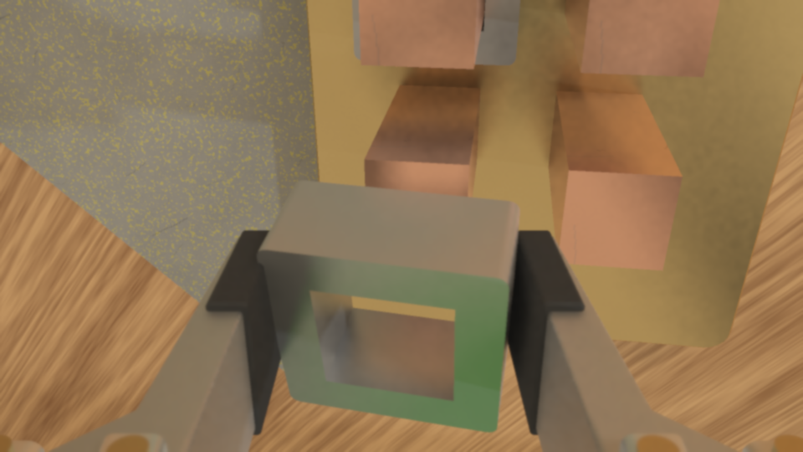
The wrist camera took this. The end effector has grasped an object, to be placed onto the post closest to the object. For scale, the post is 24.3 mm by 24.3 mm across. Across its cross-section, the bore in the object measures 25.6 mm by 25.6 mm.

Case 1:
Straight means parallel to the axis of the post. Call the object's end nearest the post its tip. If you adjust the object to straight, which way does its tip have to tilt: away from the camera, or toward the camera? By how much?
Away from the camera, 12 degrees
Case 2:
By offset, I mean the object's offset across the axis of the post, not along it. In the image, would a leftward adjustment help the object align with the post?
Yes
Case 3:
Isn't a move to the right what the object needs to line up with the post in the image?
No
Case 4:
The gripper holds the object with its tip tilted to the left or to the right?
The tip is tilted to the right.
